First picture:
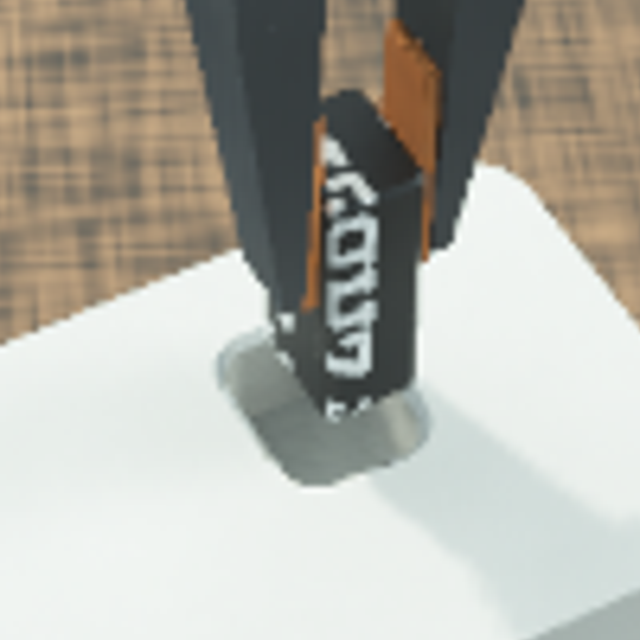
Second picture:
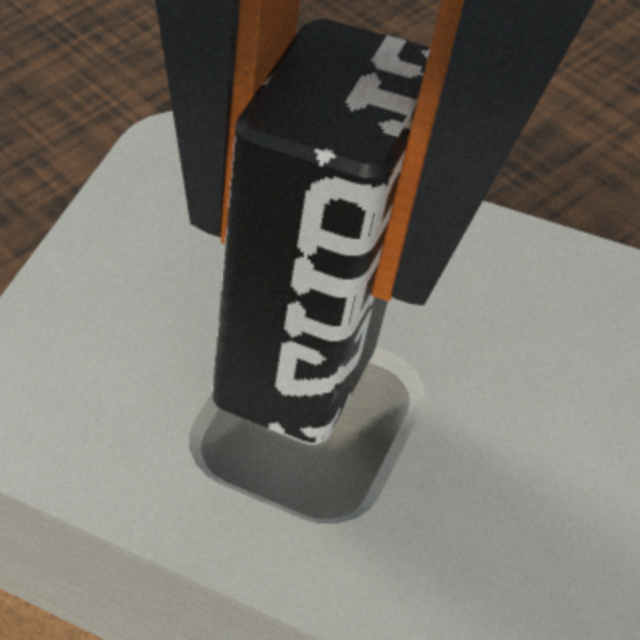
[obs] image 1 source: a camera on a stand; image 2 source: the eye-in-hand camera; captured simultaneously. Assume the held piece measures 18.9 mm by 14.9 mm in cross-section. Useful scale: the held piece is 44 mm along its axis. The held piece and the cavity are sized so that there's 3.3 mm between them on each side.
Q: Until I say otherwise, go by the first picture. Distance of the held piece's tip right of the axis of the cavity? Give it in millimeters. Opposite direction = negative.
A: 2.2
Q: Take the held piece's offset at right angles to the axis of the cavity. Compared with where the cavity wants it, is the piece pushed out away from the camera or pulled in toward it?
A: Pushed out
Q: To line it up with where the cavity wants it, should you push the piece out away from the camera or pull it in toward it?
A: Pull in
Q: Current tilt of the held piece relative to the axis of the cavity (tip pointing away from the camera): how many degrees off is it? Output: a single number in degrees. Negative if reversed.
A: 0.1
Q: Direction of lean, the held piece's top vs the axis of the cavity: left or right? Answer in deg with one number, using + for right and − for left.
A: -0.2
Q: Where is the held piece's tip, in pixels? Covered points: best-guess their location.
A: (339, 355)
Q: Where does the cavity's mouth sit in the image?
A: (321, 395)
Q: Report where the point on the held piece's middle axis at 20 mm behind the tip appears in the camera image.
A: (342, 263)
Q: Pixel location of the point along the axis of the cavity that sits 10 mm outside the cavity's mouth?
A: (323, 350)
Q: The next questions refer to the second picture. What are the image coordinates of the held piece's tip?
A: (294, 373)
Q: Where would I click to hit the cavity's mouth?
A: (307, 416)
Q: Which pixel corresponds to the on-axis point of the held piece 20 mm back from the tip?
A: (313, 262)
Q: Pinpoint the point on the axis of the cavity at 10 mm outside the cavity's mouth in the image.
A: (316, 367)
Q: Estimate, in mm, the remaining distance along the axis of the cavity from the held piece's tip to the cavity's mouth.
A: 7.3 mm
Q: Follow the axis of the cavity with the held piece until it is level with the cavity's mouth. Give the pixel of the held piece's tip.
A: (288, 408)
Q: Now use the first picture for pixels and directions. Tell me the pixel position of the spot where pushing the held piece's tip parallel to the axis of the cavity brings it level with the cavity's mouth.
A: (338, 388)
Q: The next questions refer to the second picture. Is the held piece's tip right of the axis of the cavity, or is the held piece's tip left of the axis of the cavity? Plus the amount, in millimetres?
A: 2.5 mm left
